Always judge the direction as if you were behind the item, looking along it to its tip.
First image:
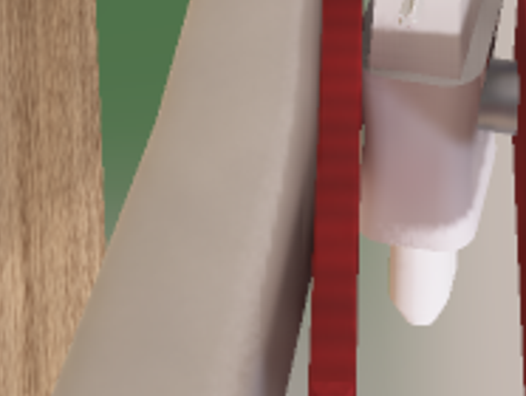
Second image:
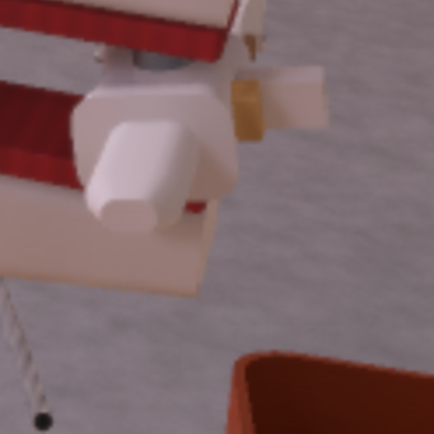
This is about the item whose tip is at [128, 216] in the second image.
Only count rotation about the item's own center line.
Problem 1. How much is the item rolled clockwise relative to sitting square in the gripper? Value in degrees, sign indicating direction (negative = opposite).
12
